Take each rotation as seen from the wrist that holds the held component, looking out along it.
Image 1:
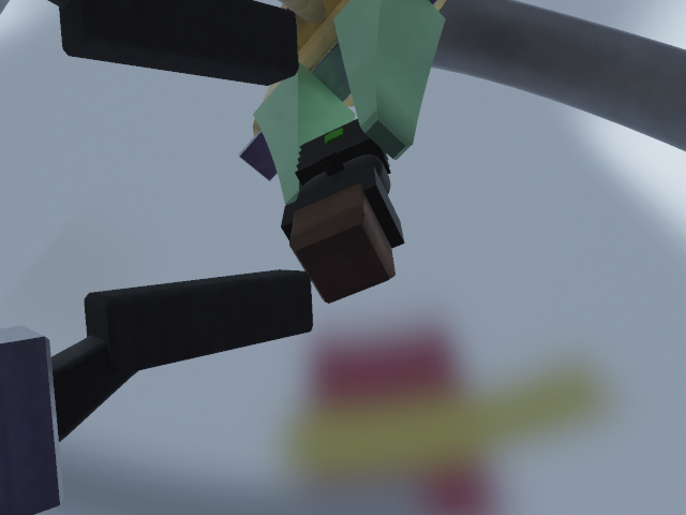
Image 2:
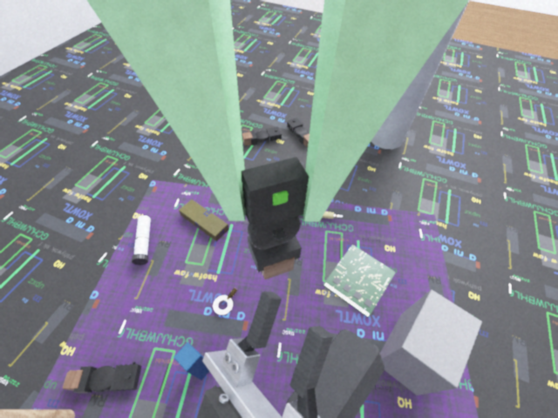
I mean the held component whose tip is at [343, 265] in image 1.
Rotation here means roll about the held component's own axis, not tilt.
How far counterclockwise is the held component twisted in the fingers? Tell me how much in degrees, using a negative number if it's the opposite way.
21.4
